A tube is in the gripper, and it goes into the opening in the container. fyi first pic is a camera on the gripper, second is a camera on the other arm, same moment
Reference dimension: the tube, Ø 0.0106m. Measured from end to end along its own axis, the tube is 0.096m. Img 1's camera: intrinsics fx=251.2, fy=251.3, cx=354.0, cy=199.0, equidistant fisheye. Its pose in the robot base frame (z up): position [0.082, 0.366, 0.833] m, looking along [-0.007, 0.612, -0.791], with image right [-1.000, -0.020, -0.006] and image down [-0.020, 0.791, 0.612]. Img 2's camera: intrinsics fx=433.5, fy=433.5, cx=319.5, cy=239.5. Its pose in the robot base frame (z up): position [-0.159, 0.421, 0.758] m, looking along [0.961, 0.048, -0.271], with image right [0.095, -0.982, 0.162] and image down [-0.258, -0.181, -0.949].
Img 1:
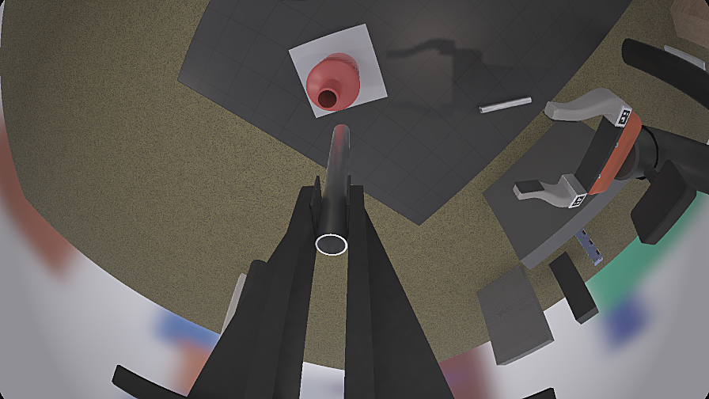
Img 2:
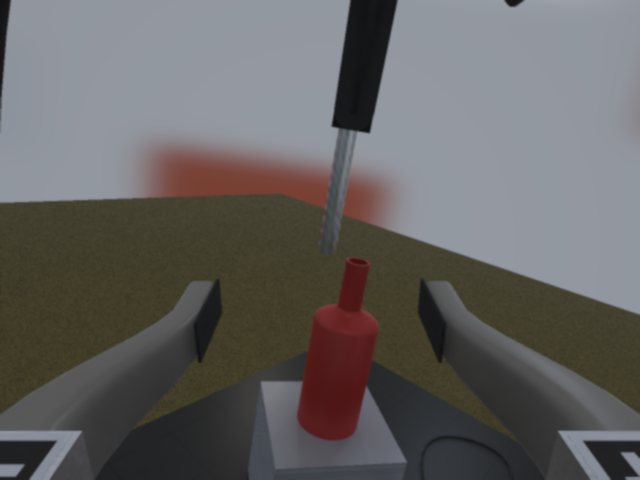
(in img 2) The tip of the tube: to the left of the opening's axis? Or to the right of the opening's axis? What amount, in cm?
Left, 2.0 cm
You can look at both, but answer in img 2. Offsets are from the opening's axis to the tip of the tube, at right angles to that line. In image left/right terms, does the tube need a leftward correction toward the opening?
No
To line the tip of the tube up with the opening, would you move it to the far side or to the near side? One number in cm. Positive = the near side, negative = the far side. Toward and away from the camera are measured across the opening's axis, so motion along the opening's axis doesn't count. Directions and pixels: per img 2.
-1.0
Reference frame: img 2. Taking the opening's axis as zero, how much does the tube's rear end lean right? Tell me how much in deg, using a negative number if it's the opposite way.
0.0
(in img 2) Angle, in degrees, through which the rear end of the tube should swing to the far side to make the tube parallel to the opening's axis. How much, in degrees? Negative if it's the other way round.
0.7
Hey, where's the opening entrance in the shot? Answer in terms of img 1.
(327, 99)
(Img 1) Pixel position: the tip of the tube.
(341, 131)
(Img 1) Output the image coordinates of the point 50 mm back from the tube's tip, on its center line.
(337, 172)
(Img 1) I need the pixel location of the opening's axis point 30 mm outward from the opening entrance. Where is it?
(321, 113)
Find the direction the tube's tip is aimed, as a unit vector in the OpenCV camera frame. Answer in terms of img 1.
[-0.01, -0.61, 0.79]
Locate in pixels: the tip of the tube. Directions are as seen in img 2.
(326, 251)
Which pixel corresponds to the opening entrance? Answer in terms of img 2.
(358, 261)
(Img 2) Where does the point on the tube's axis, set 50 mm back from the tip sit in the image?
(341, 168)
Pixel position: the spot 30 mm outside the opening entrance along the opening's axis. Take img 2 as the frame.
(367, 215)
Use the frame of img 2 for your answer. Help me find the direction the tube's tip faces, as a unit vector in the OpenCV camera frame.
[-0.16, 0.95, 0.28]
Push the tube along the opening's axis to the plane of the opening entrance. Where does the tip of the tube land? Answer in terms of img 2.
(325, 260)
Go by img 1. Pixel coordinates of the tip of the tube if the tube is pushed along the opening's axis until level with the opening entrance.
(342, 128)
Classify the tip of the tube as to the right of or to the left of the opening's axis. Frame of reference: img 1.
Right
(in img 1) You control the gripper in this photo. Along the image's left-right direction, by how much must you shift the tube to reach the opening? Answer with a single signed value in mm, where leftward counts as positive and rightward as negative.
+14 mm
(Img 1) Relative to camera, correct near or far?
Near
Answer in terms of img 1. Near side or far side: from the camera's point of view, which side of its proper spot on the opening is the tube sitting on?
Far side
